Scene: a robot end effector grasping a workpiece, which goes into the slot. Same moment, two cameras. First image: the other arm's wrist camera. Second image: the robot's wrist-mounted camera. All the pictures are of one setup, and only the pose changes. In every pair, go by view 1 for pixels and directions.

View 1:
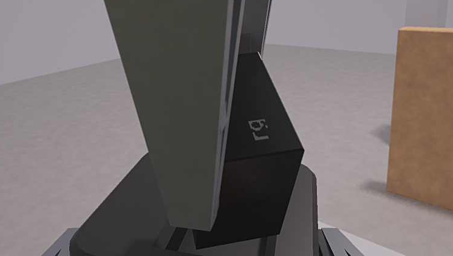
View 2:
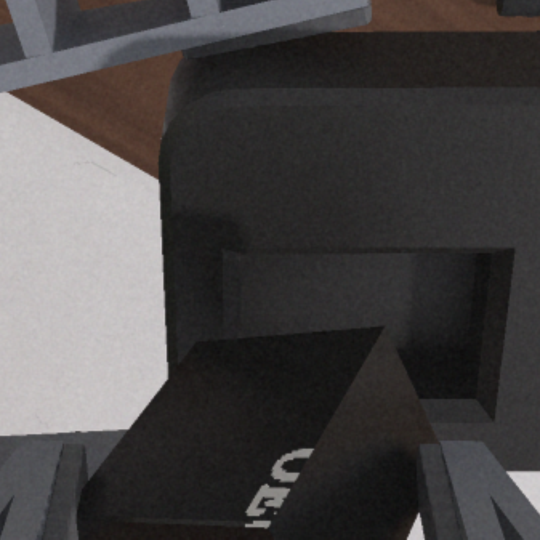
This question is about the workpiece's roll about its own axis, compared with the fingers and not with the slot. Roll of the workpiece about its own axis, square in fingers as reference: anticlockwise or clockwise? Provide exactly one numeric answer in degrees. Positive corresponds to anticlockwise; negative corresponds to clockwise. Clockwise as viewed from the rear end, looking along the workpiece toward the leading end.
+27
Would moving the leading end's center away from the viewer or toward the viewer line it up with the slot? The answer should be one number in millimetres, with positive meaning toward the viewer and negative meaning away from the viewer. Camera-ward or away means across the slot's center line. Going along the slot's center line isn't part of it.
-5.3
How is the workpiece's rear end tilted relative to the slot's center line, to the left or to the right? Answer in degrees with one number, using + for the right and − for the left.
+2
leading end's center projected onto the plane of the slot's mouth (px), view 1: (222, 228)

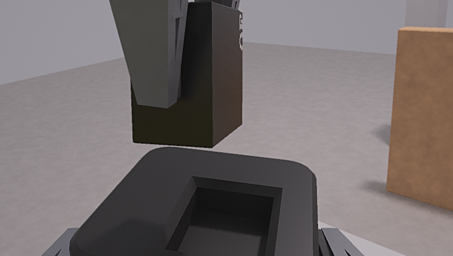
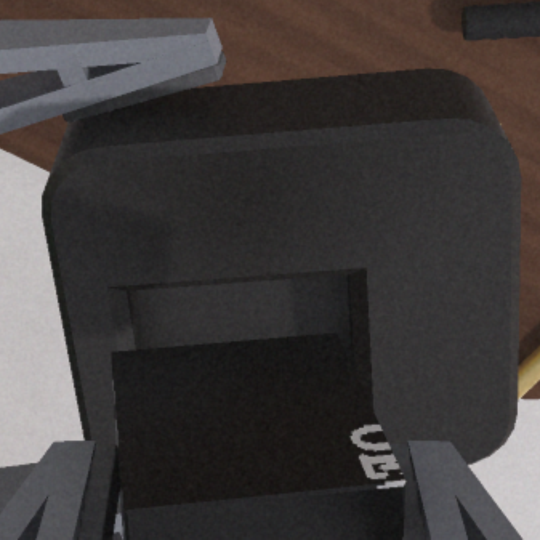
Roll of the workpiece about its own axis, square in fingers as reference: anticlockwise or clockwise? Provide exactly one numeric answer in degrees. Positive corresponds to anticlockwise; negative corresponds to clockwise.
0
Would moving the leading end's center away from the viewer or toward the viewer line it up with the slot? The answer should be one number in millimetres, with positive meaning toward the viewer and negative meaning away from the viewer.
+0.3
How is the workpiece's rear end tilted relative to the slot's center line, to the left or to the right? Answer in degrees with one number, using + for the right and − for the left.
-2
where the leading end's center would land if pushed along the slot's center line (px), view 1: (191, 211)

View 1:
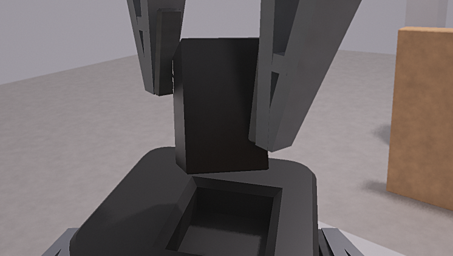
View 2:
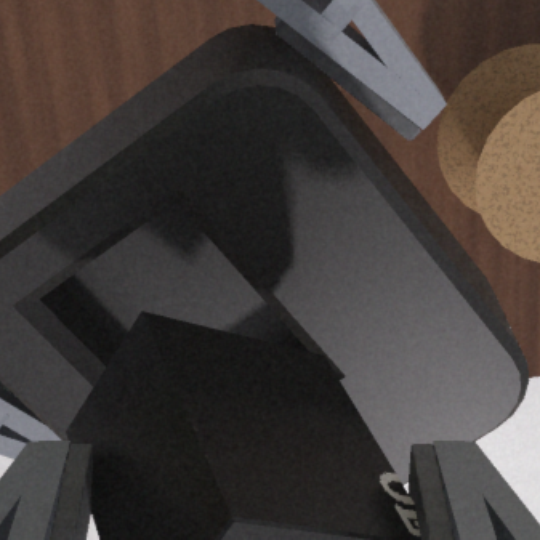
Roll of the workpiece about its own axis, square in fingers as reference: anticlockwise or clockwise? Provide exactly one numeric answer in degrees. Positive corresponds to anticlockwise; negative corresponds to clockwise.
-33
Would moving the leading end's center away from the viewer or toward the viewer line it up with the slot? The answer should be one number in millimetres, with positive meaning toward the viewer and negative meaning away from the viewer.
+0.5
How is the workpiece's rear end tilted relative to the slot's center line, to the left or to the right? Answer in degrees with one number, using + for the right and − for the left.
-5
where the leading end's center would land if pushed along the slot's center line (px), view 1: (215, 212)

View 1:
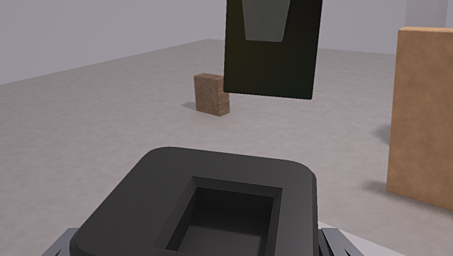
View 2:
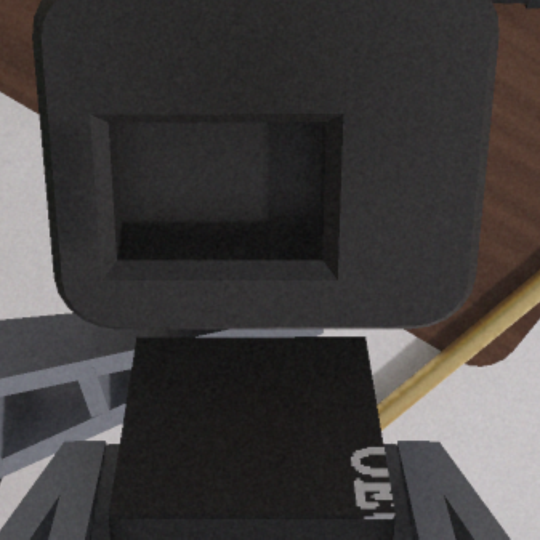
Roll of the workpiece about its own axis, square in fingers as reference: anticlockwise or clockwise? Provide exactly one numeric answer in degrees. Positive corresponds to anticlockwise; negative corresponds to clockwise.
0
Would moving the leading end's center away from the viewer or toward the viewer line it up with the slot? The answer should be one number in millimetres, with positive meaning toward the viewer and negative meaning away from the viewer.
+3.0
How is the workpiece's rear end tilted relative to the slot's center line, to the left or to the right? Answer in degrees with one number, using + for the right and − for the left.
0
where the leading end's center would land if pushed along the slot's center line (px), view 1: (262, 209)
